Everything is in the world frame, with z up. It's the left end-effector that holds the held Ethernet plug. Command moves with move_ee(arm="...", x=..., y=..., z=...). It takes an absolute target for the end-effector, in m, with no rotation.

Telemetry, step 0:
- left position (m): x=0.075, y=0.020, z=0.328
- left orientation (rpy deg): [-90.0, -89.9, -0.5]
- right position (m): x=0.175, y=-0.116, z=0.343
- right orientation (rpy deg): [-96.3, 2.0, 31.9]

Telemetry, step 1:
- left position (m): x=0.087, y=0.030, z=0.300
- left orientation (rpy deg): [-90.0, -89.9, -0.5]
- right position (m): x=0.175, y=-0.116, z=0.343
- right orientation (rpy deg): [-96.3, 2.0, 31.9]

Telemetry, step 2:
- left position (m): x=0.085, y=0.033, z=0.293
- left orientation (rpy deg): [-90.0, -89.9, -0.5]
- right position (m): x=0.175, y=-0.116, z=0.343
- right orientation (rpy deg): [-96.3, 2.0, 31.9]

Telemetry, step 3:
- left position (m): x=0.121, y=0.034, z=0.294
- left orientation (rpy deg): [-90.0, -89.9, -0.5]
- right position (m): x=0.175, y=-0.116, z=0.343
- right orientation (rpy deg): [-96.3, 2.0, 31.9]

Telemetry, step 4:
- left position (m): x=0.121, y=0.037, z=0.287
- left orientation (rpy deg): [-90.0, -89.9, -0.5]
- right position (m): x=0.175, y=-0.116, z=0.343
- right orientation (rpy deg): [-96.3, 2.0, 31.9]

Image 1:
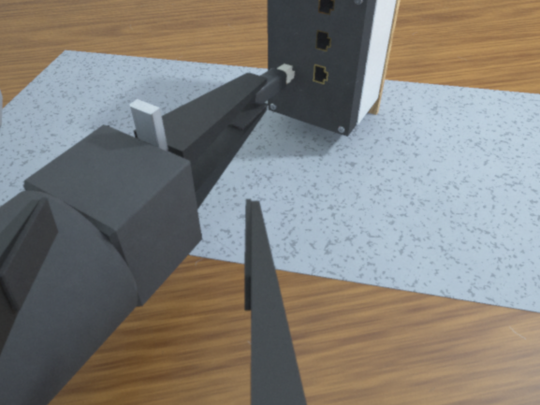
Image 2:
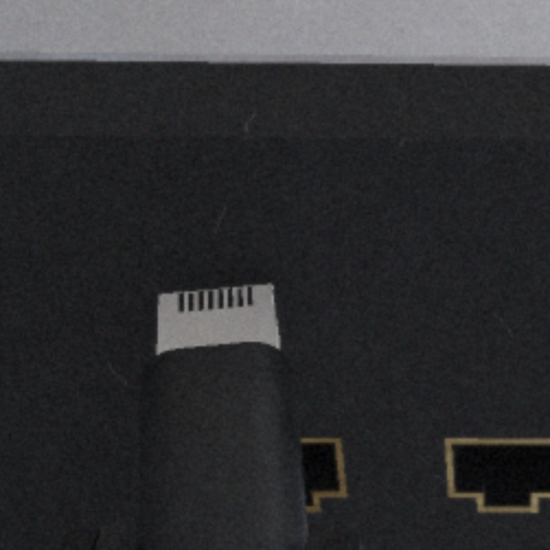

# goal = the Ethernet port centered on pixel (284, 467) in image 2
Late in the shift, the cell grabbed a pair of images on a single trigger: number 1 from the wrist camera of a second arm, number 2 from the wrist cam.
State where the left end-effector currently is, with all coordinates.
x=0.121, y=0.037, z=0.287
